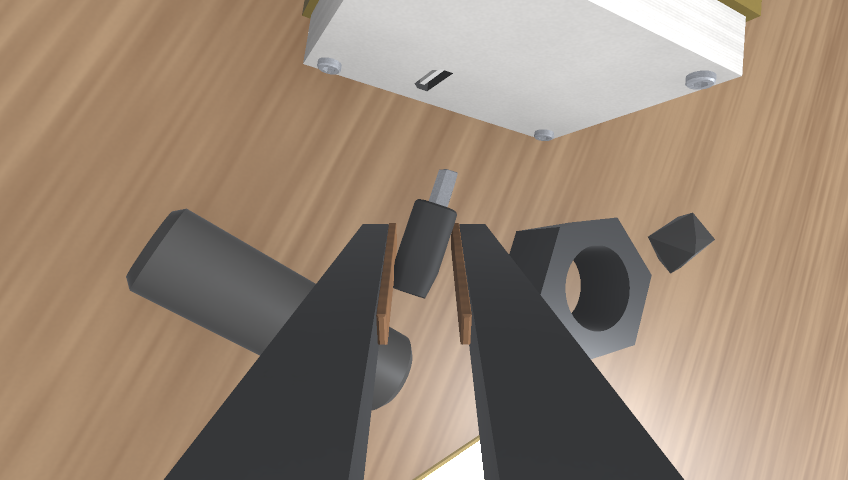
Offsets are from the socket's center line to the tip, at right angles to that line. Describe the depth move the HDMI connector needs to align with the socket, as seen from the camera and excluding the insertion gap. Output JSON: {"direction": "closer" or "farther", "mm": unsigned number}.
{"direction": "farther", "mm": 2}

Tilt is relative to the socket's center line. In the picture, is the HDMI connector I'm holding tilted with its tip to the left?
No

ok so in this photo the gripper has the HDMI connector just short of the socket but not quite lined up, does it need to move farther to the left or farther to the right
farther to the left

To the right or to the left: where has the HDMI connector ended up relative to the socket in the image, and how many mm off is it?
To the right, 7 mm

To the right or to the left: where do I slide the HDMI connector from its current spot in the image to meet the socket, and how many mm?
To the left, 7 mm
